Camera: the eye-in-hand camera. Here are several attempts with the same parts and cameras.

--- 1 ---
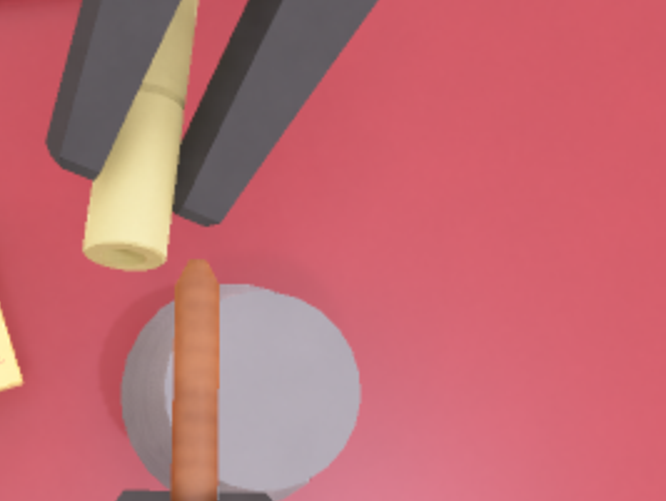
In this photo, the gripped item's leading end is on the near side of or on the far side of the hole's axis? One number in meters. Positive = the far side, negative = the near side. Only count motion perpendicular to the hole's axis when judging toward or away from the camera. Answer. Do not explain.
-0.0047
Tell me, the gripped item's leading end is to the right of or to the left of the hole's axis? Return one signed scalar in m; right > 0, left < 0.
0.0114

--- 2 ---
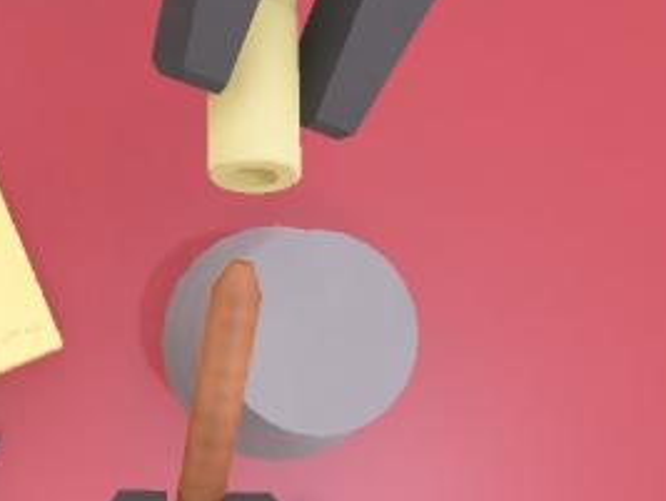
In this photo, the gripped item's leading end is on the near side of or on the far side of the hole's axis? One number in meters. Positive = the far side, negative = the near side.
-0.0085
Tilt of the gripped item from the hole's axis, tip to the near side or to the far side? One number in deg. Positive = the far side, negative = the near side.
-31
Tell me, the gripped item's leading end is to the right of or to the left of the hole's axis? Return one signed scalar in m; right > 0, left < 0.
-0.0016

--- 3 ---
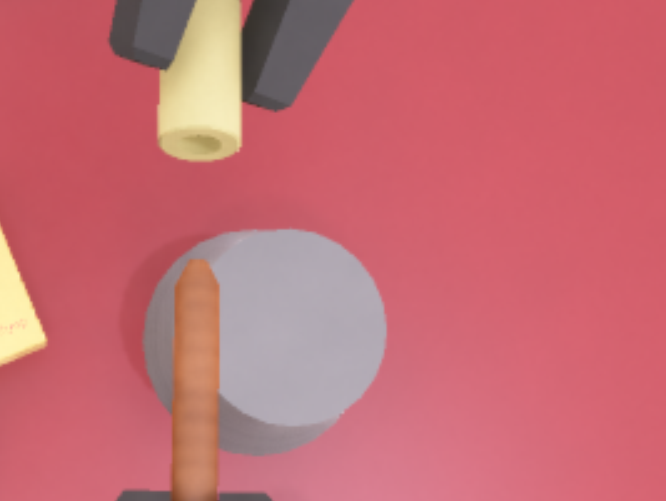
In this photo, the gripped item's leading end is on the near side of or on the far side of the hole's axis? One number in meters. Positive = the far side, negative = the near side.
0.0000
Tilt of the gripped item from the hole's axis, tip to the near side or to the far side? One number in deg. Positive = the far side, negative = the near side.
0
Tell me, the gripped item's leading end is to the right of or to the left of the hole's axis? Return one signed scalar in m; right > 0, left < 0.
0.0000

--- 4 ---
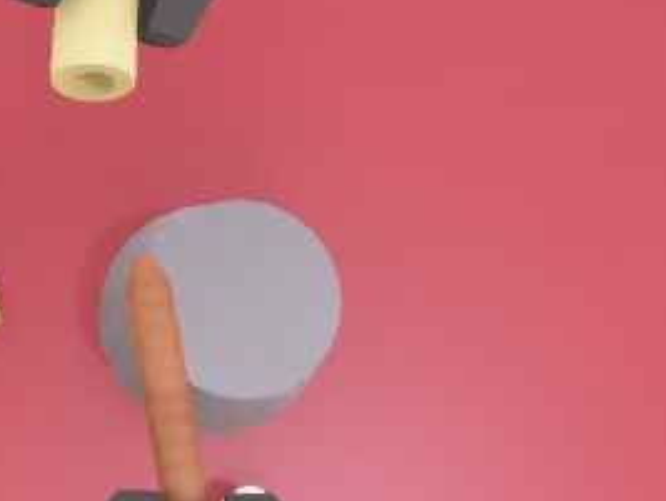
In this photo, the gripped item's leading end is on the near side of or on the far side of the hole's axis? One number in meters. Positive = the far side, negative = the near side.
0.0024
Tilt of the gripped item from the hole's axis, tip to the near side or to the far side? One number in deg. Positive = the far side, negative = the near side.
-5
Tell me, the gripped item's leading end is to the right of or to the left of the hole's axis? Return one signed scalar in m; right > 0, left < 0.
0.0088

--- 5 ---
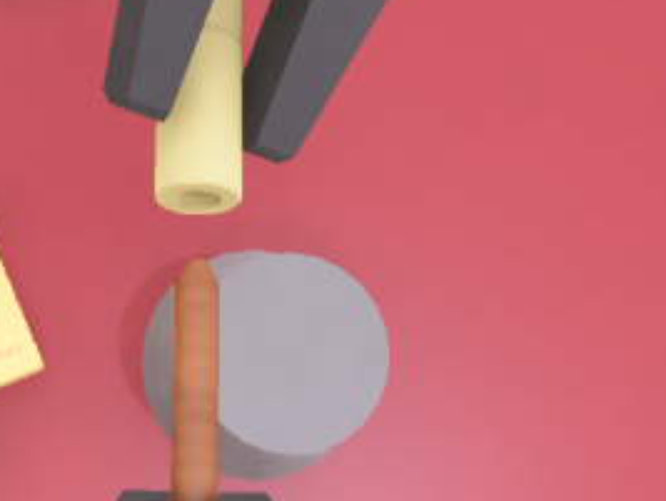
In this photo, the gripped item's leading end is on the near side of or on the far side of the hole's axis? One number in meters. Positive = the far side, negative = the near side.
0.0045
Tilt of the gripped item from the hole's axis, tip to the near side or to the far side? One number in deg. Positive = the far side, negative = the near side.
0
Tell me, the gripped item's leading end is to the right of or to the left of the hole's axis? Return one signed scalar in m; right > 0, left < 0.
0.0001
